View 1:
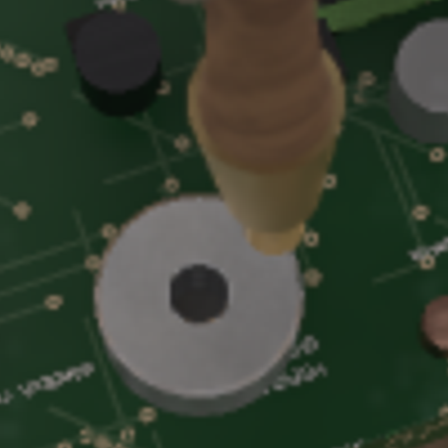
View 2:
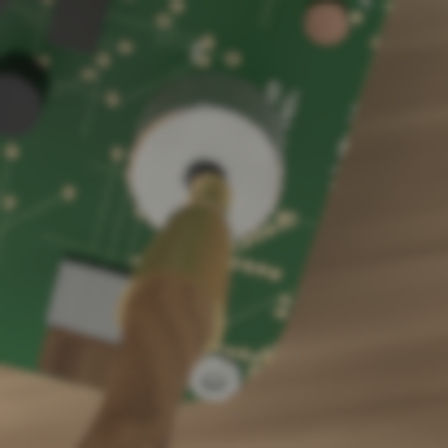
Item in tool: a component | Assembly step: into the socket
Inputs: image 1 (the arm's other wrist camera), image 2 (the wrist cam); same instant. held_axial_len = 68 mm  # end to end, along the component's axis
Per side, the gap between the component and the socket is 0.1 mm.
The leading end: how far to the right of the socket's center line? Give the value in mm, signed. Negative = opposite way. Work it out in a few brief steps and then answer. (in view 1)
Leading end at (273, 227), socket at (199, 293)
Gap along the axis ≈ 12.7 mm
Pushed straight in, it lands at (268, 272)
Its miss has a component of 69.5 px right
Scale that way ≈ 15.1 px/mm
Offset = 69.5 / 15.1 = 4.6 mm
=> 4.6
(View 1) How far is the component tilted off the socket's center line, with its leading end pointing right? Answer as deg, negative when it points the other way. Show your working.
Leading end at (273, 227)
30 mm back along its center line: (262, 41)
If it were straight, that would be at (291, 77)
The difference has a component of 28.1 px left
At about 21.08 px/mm, that's 28.1 / 21.08 = 1.3 mm
Its back end leans asin(1.3 / 30) = 2° that way, so its leading end points right
=> 2
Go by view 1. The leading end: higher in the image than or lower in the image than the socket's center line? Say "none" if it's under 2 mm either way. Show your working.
Leading end at (273, 227), socket at (199, 293)
Gap along the axis ≈ 12.7 mm
Pushed straight in, it lands at (268, 272)
Its miss has a component of 20.5 px toward the top of the picture
Scale that way ≈ 14.65 px/mm
Offset = 20.5 / 14.65 = 1.4 mm
=> none
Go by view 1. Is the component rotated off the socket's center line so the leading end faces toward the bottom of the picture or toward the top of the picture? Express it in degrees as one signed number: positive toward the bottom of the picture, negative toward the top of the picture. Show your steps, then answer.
Leading end at (273, 227)
30 mm back along its center line: (262, 41)
If it were straight, that would be at (291, 77)
The difference has a component of 36.4 px toward the top of the picture
At about 20.0 px/mm, that's 36.4 / 20.0 = 1.8 mm
Its back end leans asin(1.8 / 30) = 3° that way, so its leading end points toward the bottom of the picture
=> 3
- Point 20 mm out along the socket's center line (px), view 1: (197, 221)
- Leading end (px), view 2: (211, 193)
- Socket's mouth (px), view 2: (204, 179)
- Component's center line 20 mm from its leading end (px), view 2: (174, 305)
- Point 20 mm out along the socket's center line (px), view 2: (187, 280)
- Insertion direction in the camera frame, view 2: [0.00, -0.48, 0.88]
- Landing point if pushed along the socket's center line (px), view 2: (220, 133)
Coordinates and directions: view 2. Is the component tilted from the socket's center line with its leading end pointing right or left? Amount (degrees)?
4° right
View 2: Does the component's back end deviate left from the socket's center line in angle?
Yes
